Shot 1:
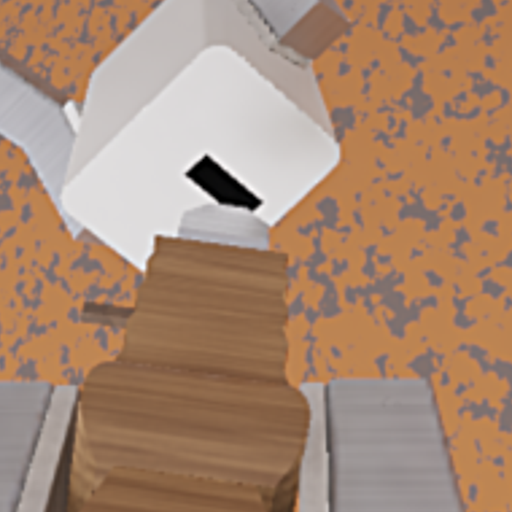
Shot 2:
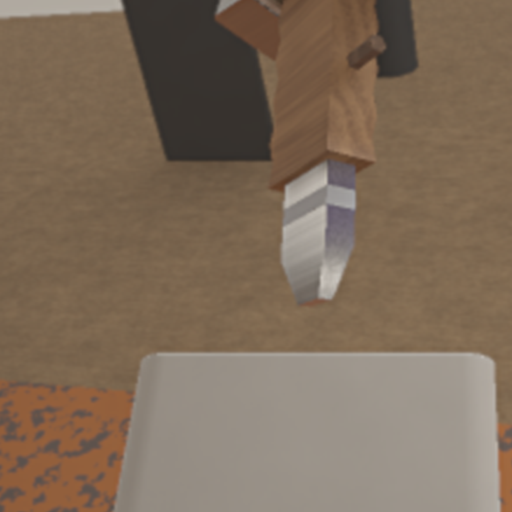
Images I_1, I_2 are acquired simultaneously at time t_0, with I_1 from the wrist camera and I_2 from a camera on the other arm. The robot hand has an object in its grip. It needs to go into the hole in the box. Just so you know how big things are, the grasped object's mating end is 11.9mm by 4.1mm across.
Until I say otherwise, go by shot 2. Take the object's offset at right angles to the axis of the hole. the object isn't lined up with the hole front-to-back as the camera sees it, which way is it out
forward, toward the camera
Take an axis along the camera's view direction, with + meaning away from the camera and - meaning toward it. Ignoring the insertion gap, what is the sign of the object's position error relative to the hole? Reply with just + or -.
-
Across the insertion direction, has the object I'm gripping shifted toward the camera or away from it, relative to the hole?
It has shifted toward the camera.
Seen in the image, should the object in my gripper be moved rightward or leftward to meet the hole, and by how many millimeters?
Rightward, 2 mm
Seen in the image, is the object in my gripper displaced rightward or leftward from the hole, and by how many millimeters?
Leftward, 2 mm
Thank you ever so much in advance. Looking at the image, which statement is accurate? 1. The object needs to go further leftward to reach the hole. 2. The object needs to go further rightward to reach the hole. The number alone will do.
2
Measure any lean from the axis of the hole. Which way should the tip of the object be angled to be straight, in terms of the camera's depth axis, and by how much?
Toward the camera, 9°
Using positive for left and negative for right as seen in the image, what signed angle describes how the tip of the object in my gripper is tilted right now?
-2°
